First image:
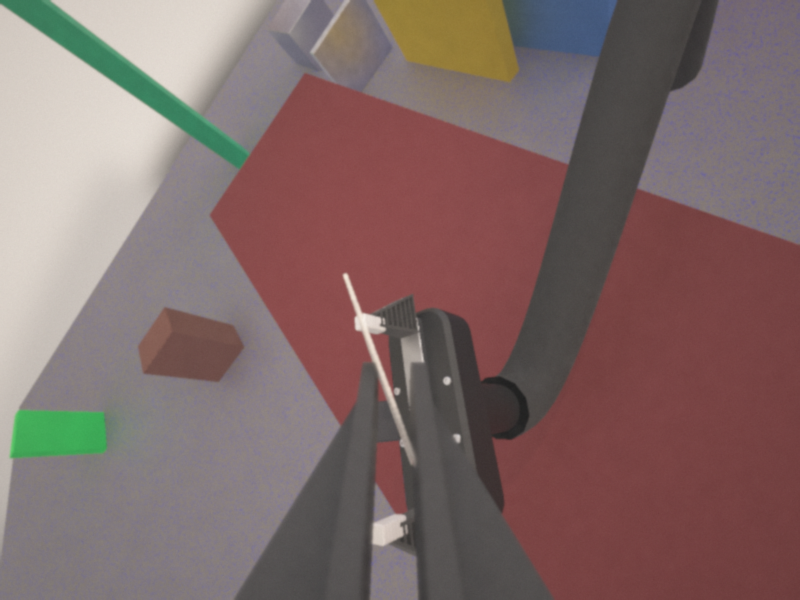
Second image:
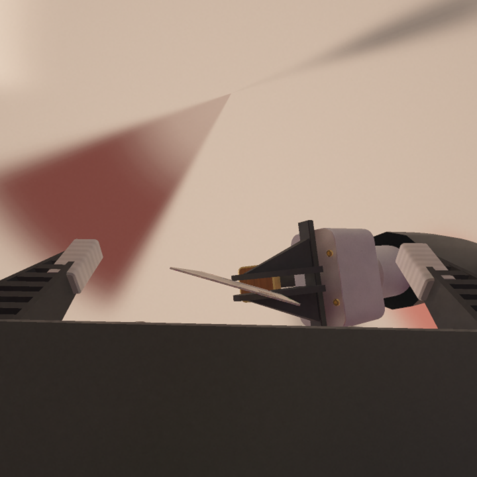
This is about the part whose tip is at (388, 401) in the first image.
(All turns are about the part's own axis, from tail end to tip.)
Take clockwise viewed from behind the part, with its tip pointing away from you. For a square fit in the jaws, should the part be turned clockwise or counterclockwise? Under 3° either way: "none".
clockwise
